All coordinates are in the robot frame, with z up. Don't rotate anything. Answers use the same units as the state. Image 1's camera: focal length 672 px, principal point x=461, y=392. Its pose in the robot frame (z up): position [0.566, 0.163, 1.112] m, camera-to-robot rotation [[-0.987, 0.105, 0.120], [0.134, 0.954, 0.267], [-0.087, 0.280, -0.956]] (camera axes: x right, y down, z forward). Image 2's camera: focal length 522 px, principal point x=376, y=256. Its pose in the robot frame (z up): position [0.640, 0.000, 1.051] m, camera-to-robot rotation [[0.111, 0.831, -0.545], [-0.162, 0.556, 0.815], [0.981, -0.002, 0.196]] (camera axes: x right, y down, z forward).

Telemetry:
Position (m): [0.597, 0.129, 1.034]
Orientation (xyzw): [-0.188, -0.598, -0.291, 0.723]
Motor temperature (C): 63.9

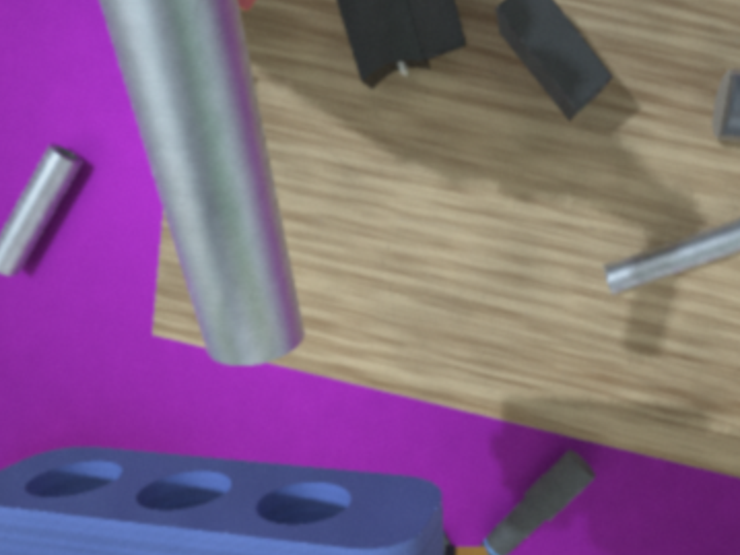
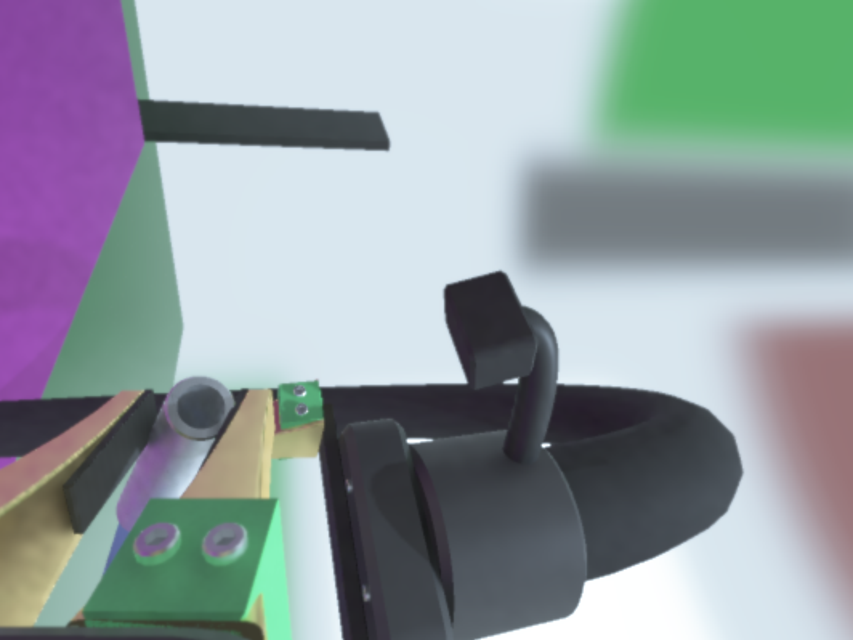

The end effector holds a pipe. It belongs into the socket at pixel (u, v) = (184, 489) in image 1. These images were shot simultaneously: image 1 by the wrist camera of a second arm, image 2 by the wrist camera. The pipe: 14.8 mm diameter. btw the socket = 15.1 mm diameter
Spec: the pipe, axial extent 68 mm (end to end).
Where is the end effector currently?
[0.597, 0.129, 1.034]
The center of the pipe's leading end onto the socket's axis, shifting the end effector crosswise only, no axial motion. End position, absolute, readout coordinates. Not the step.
[0.613, 0.127, 1.033]
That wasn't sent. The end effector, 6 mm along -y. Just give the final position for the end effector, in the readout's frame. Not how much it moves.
[0.597, 0.123, 1.034]
